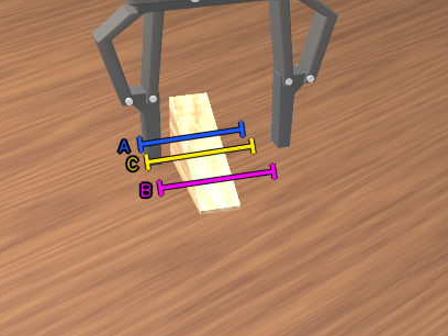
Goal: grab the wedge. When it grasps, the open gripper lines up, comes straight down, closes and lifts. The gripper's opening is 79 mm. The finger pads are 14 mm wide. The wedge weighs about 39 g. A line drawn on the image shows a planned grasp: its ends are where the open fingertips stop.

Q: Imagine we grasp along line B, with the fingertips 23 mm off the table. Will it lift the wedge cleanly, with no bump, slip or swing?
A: No.
